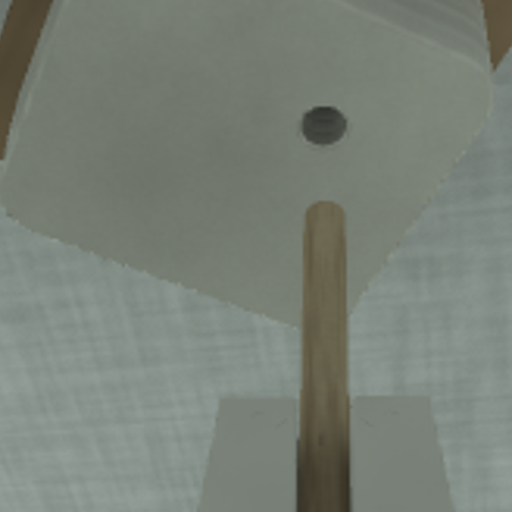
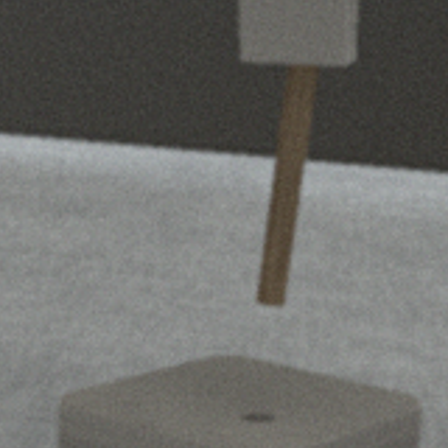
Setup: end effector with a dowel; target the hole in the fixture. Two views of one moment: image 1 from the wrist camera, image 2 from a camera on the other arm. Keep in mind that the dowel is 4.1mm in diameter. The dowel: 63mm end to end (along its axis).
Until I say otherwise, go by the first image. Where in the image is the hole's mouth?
(323, 128)
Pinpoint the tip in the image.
(324, 218)
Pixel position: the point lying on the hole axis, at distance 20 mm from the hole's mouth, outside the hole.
(323, 247)
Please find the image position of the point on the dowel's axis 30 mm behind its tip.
(324, 419)
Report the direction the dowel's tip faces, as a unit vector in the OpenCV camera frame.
[0.08, -0.72, 0.69]
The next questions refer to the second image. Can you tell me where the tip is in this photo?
(270, 303)
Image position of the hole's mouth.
(256, 416)
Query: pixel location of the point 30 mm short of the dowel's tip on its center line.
(300, 88)
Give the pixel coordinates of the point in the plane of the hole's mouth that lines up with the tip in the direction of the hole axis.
(264, 417)
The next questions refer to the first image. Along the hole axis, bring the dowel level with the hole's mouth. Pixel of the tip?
(324, 119)
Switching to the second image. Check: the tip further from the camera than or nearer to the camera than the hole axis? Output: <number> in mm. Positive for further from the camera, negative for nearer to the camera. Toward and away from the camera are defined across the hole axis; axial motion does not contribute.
-0.2
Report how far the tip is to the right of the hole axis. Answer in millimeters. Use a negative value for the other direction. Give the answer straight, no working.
1.2
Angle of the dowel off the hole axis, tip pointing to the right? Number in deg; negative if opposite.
-5
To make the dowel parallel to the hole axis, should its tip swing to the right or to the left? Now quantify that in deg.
right, 5 deg
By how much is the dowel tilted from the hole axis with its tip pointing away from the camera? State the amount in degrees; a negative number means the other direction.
1
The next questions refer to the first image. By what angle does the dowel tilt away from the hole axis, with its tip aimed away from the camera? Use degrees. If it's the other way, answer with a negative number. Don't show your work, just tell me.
5
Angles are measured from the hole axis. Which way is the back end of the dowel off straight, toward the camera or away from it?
Toward the camera, by 5°.
